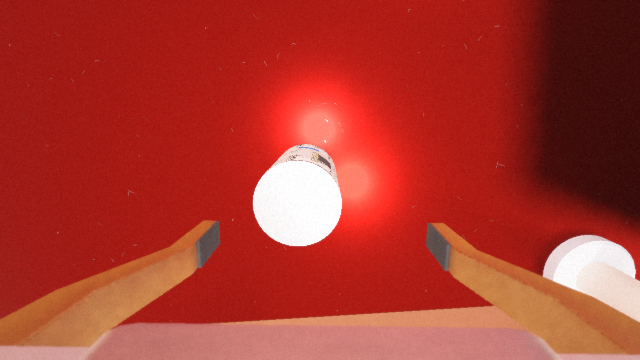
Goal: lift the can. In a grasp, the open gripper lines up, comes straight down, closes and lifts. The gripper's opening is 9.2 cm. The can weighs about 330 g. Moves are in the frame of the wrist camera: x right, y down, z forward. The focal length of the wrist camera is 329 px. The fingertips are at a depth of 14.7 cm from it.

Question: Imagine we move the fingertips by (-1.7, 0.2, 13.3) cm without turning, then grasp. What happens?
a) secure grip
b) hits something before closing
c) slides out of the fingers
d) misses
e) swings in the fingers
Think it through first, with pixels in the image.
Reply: Open fingertips: (247, 209) and (355, 210)
Their height above the table: 8.9 cm
Way in: clear.
The fingers overlap it by 3.3 cm from their tips.
Width at the pads: 6.2 cm
Once gripped, the pads press on it about 15° from head-on.
Weight: about 330 g
Center of mass: (302, 186), 1.4 cm horizontally from the middle of where it's gripped
The pads can hold that.
Answer: a

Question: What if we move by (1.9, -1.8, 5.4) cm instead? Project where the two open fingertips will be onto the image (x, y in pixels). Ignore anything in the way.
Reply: (278, 188) and (429, 190)

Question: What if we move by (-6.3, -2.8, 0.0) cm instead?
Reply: (79, 170) and (285, 172)
